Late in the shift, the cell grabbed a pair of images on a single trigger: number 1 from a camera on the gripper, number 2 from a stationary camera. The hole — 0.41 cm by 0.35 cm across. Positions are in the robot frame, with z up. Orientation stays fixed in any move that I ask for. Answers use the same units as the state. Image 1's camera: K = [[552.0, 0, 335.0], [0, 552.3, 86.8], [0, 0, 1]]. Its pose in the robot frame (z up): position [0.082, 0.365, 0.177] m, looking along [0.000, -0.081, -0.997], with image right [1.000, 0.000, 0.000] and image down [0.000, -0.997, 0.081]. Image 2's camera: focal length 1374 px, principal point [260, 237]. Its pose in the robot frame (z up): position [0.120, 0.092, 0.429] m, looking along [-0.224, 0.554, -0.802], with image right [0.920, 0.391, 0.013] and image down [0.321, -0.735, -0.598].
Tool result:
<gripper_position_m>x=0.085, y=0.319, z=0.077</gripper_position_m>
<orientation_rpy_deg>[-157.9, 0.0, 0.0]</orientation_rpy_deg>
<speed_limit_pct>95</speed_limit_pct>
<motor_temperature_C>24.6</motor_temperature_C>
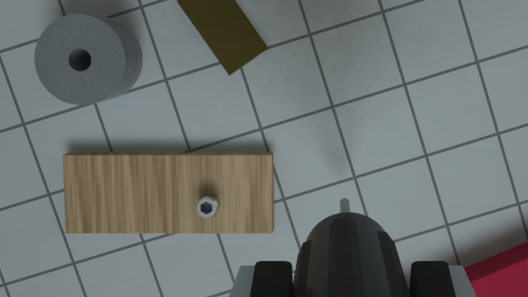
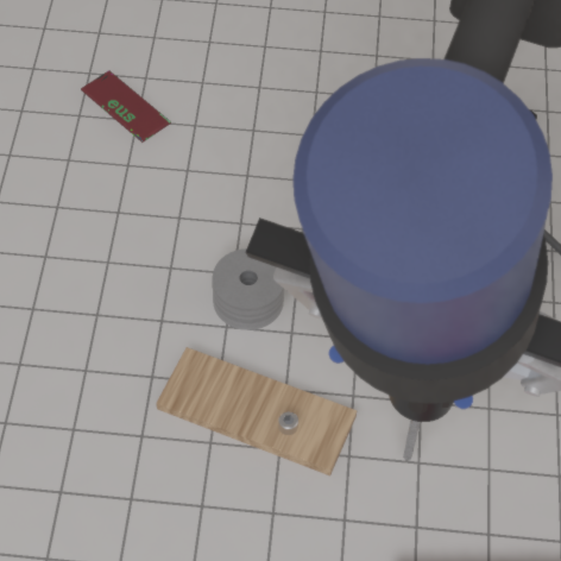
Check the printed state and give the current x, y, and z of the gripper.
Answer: x=0.085, y=0.319, z=0.077
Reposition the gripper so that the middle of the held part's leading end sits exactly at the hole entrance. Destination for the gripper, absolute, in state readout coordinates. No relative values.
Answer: x=0.042, y=0.317, z=0.076
